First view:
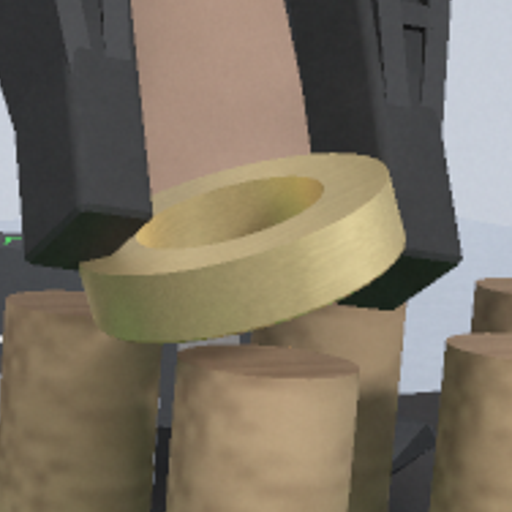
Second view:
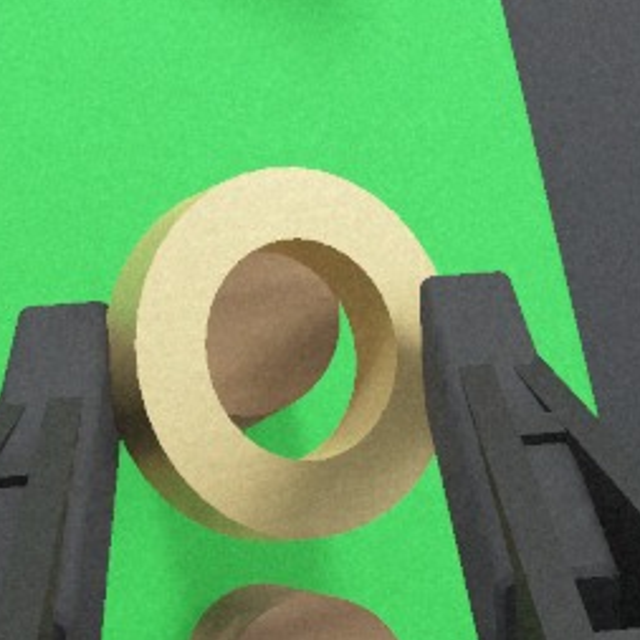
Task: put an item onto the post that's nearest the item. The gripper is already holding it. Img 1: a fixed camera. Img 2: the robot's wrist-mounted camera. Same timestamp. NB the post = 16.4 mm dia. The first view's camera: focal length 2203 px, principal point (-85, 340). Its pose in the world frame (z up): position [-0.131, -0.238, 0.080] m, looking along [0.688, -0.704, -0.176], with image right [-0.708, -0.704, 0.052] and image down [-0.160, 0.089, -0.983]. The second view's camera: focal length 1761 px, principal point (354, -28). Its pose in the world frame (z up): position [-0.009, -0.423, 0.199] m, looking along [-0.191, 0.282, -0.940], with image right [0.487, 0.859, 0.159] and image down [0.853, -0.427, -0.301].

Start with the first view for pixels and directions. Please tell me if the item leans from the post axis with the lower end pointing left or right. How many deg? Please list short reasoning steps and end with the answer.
Lower end at (247, 279)
10 mm back along its center line: (219, 177)
If it were straight, that would be at (256, 170)
The difference has a component of 35.8 px left
At about 11.17 px/mm, that's 35.8 / 11.17 = 3.2 mm
Its upper end leans asin(3.2 / 10) = 19° that way, so its lower end points right
Final answer: 19° right
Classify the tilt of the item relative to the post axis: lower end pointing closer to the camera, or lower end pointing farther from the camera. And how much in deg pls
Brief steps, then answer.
If it were straight, the item would be seen about 82° from end-on
It's seen about 72° from end-on
Its upper end leans 82 - 72 = 10° closer to the camera, so its lower end points farther from the camera
Final answer: 10° farther
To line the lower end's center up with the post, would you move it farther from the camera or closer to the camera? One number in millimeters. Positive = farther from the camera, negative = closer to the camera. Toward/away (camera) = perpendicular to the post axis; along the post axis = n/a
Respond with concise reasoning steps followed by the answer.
Lower end at (247, 279), post at (267, 361)
Gap along the axis ≈ 6.9 mm
Pushed straight on, it lands at (242, 353)
Its miss has a component of 6.0 px farther from the camera
Scale that way ≈ 1.9 px/mm
Offset = 6.0 / 1.9 = 3.2 mm
Final answer: -3.2
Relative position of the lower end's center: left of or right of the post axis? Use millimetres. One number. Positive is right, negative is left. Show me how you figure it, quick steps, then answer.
Lower end at (247, 279), post at (267, 361)
Gap along the axis ≈ 6.9 mm
Pushed straight on, it lands at (242, 353)
Its miss has a component of 26.5 px left
Scale that way ≈ 11.09 px/mm
Offset = 26.5 / 11.09 = 2.4 mm
Final answer: -2.4
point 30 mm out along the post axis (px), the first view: (295, 26)
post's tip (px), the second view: (247, 318)
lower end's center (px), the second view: (264, 356)
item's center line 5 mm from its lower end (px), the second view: (294, 349)
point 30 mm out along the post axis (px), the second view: (290, 269)
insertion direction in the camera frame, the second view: [-0.16, 0.30, 0.94]
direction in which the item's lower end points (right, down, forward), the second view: [-0.51, 0.29, 0.81]
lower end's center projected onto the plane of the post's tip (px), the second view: (256, 364)
